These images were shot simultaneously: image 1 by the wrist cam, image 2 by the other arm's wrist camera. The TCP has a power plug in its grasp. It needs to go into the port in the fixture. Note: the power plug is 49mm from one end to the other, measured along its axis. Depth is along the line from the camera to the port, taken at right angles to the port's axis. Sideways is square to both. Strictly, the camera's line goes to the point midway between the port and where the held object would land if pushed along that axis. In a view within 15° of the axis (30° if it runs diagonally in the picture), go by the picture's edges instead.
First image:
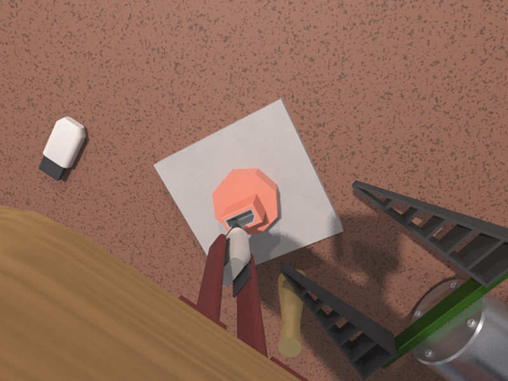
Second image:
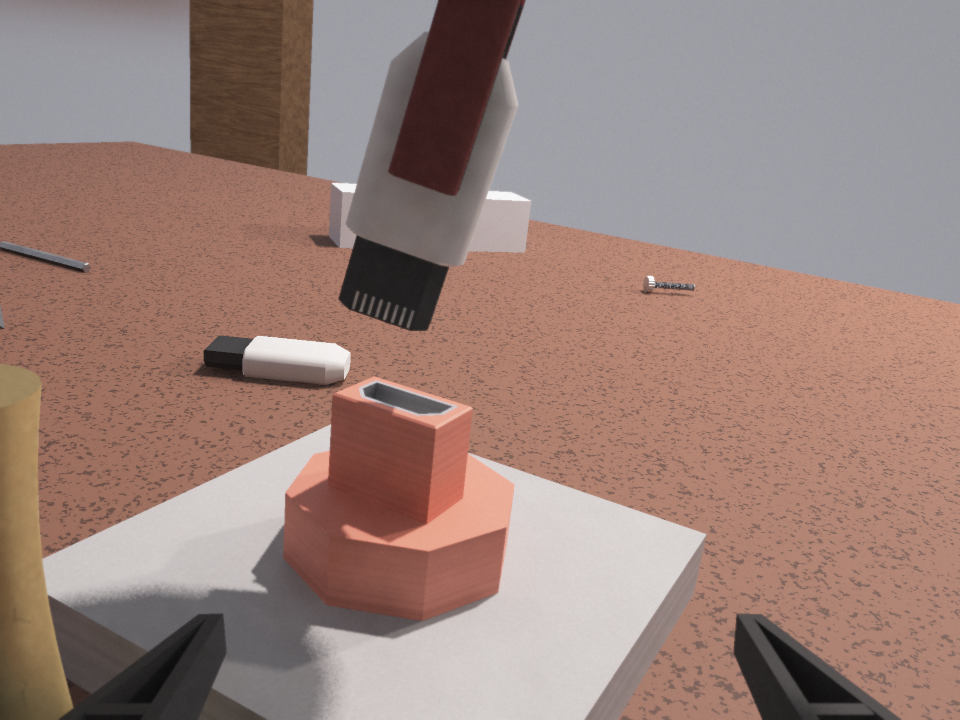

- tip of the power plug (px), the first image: [231, 237]
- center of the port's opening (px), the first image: [241, 220]
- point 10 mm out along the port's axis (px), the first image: [238, 227]
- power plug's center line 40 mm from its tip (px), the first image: [230, 264]
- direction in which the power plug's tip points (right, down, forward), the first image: [-0.05, -0.18, 0.98]
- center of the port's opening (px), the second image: [402, 399]
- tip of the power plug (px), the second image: [383, 314]
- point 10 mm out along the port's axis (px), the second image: [406, 349]
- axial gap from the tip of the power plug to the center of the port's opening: 16.2 mm
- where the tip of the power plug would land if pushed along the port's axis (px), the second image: [377, 396]
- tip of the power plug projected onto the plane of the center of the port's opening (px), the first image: [236, 225]
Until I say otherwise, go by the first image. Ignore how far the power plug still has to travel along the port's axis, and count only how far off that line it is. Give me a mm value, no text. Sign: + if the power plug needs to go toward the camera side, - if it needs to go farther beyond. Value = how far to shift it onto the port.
4.7
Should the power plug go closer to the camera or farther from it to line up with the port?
Closer
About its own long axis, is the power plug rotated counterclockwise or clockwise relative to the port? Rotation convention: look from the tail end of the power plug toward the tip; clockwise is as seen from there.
counterclockwise
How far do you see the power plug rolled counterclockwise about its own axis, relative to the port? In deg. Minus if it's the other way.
25
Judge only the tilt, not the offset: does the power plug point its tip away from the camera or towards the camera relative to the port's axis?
away
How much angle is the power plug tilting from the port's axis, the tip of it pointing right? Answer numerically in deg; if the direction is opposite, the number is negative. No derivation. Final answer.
-6
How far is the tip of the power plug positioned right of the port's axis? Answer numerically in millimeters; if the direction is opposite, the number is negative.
-1.2
